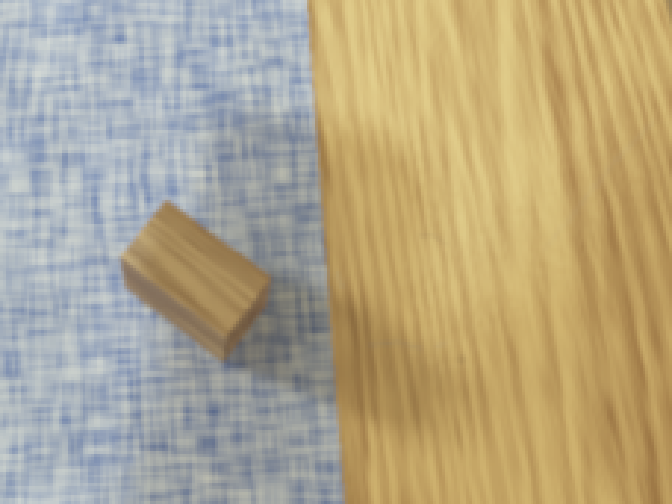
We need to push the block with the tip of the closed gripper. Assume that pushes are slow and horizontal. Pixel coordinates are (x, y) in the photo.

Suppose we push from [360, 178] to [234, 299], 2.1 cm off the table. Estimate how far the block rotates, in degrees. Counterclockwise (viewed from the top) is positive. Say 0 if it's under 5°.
-46
